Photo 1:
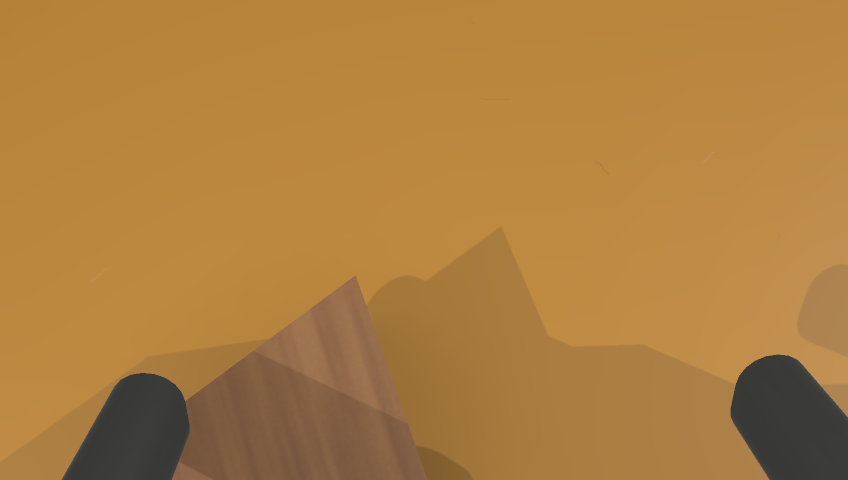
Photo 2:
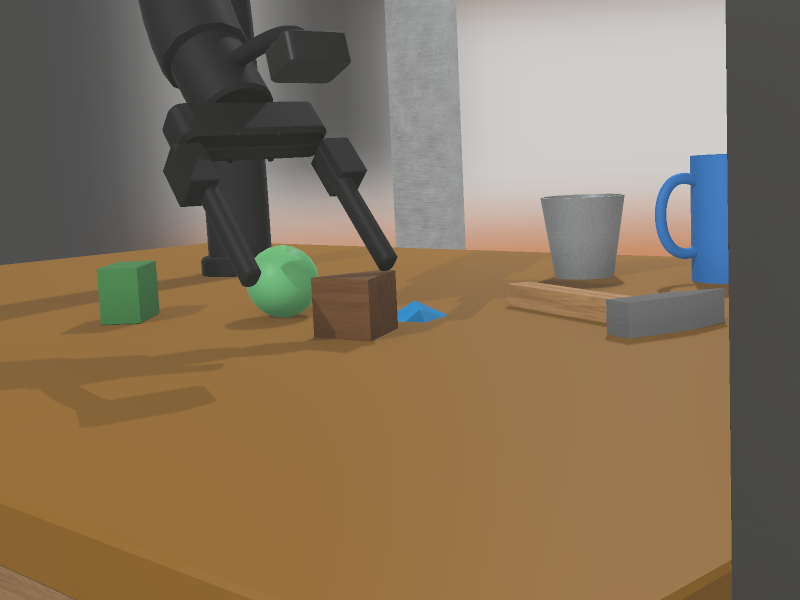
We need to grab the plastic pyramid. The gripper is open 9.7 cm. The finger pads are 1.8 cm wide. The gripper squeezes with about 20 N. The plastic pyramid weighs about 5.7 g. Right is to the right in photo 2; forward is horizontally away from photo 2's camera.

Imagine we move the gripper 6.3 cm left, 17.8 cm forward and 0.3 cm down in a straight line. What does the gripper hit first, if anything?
Nothing
